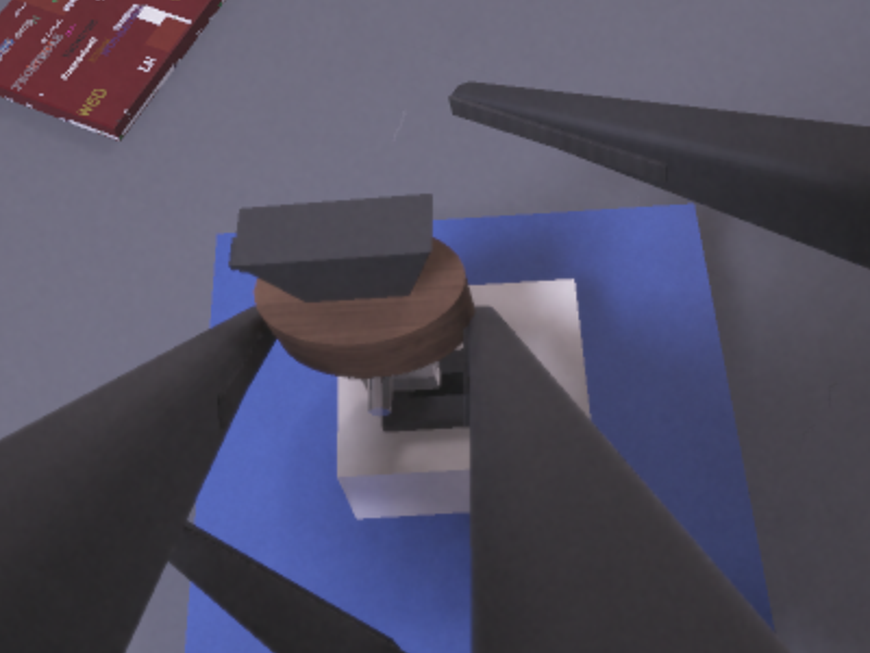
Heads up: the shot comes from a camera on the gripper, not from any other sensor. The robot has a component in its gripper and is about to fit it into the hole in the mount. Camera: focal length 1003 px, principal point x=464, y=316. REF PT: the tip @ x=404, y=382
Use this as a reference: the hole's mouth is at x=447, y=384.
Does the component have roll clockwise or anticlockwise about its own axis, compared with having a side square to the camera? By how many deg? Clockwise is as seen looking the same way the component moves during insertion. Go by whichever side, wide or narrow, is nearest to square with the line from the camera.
clockwise, 24°
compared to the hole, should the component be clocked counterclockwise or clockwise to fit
counterclockwise
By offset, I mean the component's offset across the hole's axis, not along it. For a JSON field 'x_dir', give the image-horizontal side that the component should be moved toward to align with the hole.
right
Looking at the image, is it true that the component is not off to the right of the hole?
Yes
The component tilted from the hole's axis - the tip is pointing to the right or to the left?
right
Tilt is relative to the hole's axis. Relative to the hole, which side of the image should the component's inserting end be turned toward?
Left
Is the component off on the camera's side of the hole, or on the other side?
the other side
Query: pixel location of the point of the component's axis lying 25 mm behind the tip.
x=375, y=319
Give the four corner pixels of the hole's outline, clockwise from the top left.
x=407, y=375, x=486, y=370, x=487, y=392, x=408, y=397
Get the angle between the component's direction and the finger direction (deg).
45°
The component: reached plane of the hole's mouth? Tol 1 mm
yes
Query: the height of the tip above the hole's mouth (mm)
0.8 mm
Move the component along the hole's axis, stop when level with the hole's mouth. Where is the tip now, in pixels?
x=404, y=384
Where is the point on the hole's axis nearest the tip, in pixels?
x=447, y=382
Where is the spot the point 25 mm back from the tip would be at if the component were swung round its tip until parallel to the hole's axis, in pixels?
x=390, y=318
